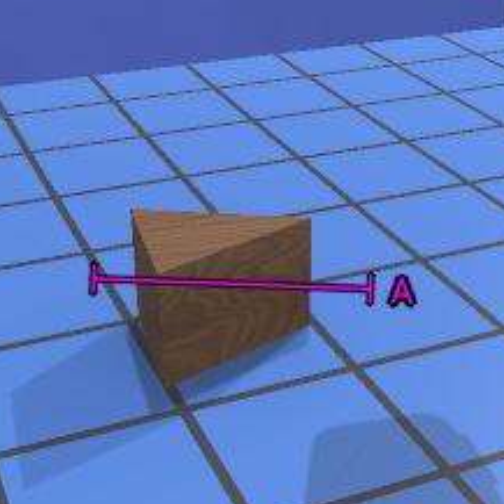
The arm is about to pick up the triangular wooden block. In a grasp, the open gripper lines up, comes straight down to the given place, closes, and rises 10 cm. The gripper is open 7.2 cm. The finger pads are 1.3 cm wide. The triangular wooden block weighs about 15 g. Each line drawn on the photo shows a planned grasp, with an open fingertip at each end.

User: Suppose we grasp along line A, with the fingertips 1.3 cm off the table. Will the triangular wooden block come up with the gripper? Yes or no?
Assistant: Yes
